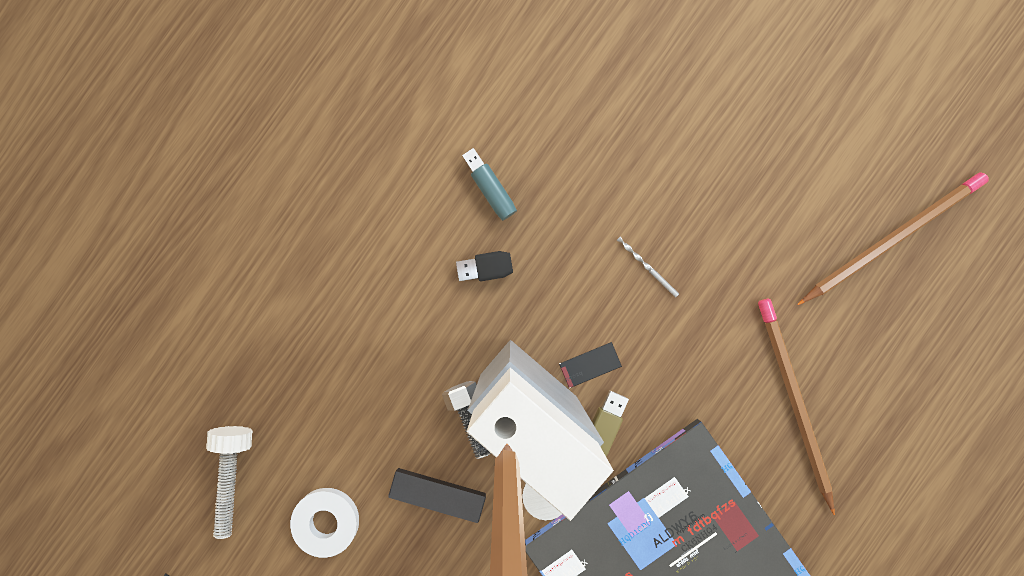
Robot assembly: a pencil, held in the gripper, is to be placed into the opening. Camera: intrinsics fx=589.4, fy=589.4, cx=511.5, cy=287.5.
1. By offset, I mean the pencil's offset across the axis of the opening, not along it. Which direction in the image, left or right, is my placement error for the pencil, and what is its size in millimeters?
Right, 0.8 mm
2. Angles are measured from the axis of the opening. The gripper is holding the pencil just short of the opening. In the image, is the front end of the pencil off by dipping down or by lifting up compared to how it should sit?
up
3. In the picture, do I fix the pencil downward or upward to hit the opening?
Fix it upward in the picture.
